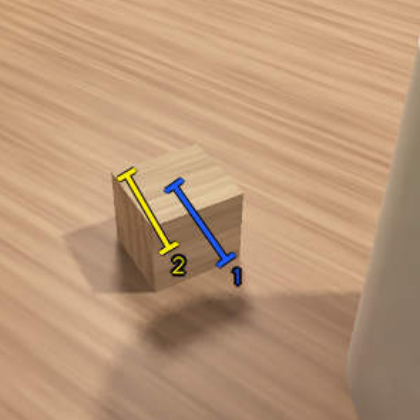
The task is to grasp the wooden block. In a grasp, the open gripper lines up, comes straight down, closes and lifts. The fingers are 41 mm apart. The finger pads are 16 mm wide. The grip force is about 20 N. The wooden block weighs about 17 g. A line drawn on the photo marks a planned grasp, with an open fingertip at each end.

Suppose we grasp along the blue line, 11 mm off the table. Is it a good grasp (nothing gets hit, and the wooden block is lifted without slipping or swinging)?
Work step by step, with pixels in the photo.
Open fingertips: [174, 185] and [226, 259]
Way in: clear.
The fingers overlap it by 18 mm from their tips.
Width at the pads: 29 mm
Once gripped, the pads press on it head-on.
Weight: about 17 g
Center of mass: [176, 215], 7 mm horizontally from the middle of where it's gripped
The pads can hold that.
Answer: Yes
